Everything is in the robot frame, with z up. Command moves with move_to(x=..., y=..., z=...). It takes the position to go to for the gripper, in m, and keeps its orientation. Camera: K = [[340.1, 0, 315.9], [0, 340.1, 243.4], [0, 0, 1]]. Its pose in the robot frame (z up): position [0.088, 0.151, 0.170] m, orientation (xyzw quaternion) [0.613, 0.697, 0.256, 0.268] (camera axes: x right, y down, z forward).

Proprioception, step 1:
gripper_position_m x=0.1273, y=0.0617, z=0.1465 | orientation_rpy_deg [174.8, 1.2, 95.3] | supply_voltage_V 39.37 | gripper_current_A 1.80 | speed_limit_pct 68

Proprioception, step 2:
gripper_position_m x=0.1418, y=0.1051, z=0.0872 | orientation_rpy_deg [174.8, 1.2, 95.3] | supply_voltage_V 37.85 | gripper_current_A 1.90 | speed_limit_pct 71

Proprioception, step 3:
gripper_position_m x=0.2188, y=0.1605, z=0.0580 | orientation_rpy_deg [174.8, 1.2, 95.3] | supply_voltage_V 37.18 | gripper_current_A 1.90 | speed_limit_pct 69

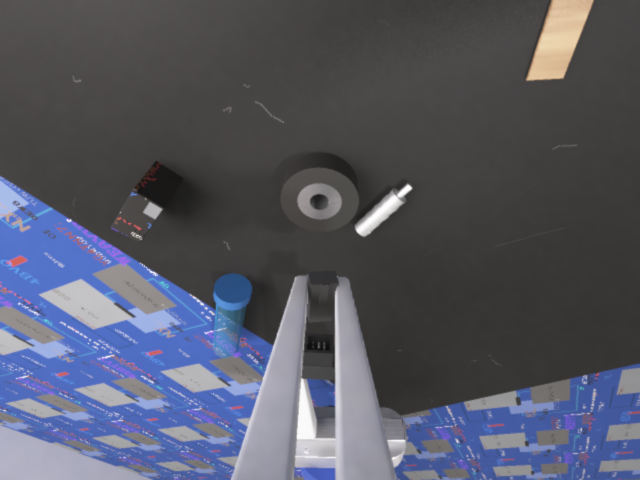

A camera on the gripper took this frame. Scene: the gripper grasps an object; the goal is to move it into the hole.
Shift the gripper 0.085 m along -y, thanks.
move_to(x=0.2188, y=0.0755, z=0.0580)
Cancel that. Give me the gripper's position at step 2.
x=0.1418, y=0.1051, z=0.0872
